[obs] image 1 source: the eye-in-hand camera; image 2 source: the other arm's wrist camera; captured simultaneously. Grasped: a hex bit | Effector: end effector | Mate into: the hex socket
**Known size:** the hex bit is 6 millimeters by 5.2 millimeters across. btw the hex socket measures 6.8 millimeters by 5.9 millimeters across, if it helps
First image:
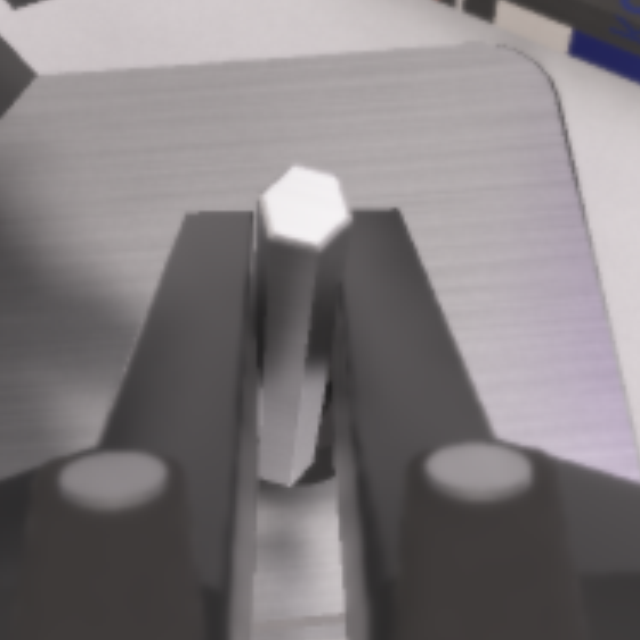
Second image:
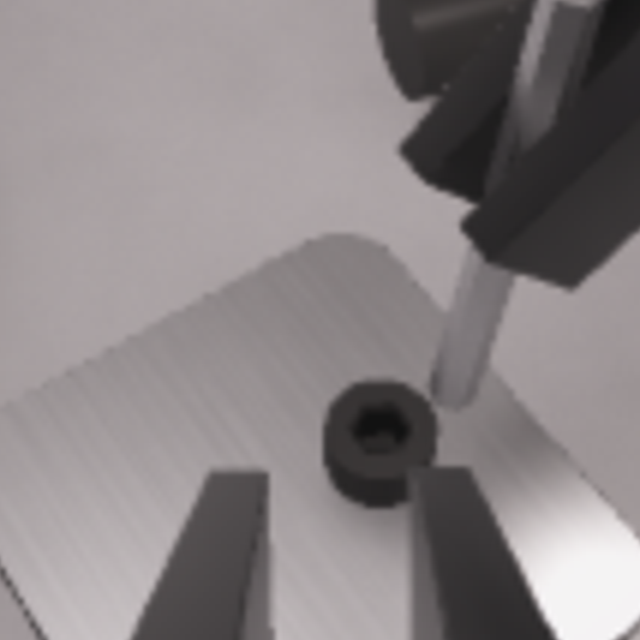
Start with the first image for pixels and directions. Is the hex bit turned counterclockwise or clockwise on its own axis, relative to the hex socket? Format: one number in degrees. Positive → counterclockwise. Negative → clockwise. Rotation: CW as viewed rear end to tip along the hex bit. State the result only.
-20
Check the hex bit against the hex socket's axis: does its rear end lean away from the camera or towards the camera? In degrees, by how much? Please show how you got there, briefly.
Tip at (281, 456)
50 mm back along its center line: (299, 267)
If it were straight, that would be at (267, 160)
The difference has a component of 102.3 px towards the camera
At about 12.62 px/mm, that's 102.3 / 12.62 = 8.1 mm
Its rear end leans asin(8.1 / 50) = 9° that way, so its tip points away from the camera
=> towards, 9 deg
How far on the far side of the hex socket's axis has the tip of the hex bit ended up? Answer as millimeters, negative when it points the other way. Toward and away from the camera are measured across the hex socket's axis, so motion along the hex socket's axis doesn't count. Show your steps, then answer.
The first image: tip at (281, 456), hex socket at (299, 385)
The second image: tip at (450, 394), hex socket at (381, 427)
Let g be the gap along the axis, d the offset away from the first image's camera, and s the offset to the right in the first image
s ≈ -2.0 mm
In the first image it looks -6.4 mm out along the axis: 0.43 g + 0.9 d + 0.01 s = -6.4
In the second image it looks 4.6 mm out along the axis: 0.49 g - 0.52 d + 0.7 s = 4.6
Solving: g = 3.1 mm, d = -8.6 mm
=> -8.6
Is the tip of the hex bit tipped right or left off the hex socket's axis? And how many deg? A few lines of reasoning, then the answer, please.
Tip at (281, 456)
50 mm back along its center line: (299, 267)
If it were straight, that would be at (267, 160)
The difference has a component of 28.5 px right
At about 14.83 px/mm, that's 28.5 / 14.83 = 1.9 mm
Its rear end leans asin(1.9 / 50) = 2° that way, so its tip points left
=> left, 2 deg
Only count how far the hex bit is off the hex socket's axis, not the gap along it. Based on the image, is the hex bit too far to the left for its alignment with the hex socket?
Yes
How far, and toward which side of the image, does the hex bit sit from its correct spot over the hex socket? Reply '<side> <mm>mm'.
left 2.0mm
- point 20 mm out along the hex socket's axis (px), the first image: (296, 285)
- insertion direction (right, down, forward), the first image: [0.00, 0.62, 0.79]
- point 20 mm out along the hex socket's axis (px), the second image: (387, 338)
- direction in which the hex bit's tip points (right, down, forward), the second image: [-0.14, 0.64, 0.75]
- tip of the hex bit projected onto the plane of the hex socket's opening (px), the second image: (448, 407)
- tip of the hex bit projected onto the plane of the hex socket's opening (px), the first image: (281, 469)
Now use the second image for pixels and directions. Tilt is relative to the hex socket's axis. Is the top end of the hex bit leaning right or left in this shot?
Right.
